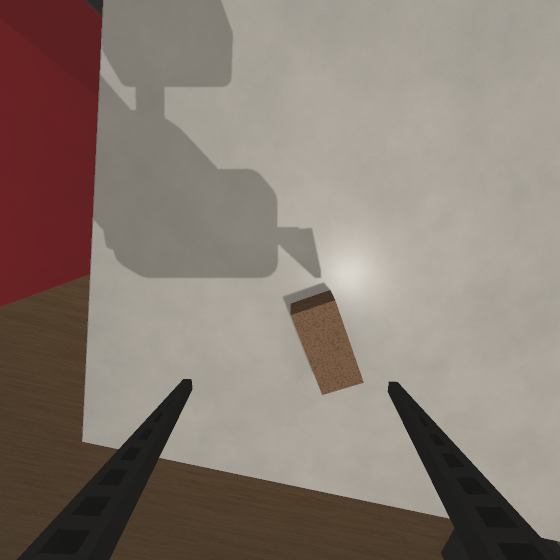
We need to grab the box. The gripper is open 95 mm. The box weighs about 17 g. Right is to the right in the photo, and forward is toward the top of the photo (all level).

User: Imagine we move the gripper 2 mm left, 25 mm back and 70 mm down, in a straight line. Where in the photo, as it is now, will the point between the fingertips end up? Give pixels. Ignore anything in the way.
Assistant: (286, 355)

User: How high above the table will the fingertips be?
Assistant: 37 mm

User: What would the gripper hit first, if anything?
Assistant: Nothing

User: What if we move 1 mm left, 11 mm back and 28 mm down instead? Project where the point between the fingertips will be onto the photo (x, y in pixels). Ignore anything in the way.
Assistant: (287, 371)

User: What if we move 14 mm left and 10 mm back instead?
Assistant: (259, 401)

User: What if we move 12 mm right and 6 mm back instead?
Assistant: (312, 395)

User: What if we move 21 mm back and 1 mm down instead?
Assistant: (288, 419)

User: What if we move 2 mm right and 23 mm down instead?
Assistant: (293, 360)

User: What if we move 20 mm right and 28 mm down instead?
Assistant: (323, 355)

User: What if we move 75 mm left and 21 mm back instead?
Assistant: (143, 418)

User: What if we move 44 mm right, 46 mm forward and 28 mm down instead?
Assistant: (373, 279)
